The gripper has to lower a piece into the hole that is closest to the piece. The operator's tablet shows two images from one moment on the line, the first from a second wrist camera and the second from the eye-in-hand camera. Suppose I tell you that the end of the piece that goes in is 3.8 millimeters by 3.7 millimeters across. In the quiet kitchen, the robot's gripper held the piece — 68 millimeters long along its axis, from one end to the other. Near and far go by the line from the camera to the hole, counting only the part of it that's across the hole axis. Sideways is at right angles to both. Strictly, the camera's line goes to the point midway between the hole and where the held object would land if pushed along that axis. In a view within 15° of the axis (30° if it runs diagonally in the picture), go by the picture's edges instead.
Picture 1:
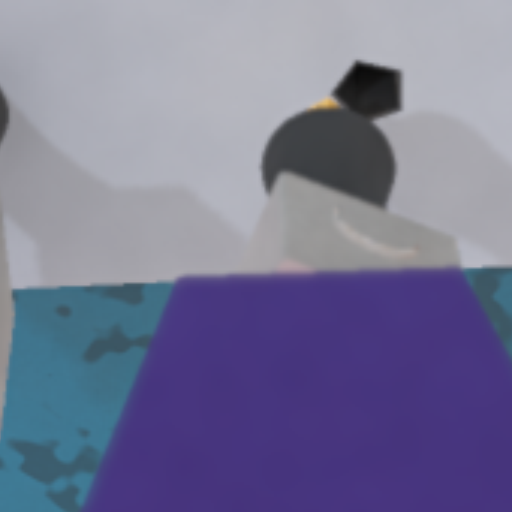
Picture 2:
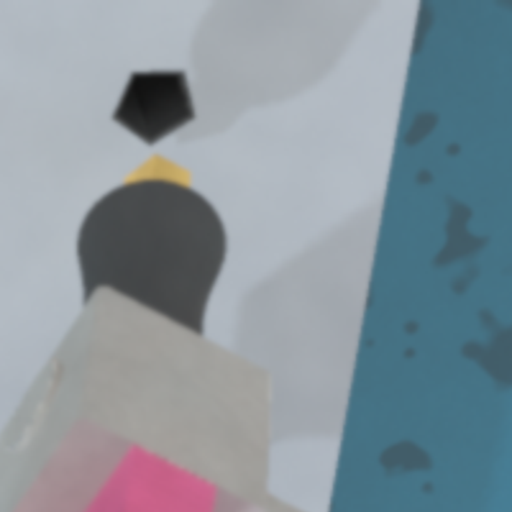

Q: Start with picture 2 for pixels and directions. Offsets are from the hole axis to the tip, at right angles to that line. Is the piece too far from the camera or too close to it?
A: Too far from the camera, by 2.9 mm.
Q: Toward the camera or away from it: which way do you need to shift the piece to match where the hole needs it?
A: Toward
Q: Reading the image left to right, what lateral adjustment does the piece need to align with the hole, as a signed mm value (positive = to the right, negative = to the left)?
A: +1.2 mm
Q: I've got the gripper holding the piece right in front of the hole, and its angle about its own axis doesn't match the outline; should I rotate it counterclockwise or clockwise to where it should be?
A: Rotate it 25.2° counterclockwise.
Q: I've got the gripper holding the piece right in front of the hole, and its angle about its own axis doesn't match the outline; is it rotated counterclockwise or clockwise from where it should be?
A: It's rotated 25.2° clockwise from where it should be.
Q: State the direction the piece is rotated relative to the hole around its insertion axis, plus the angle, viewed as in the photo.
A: clockwise, 25.2°
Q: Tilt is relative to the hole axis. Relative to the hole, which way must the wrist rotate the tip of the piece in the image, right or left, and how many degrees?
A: Left, 10.6 degrees
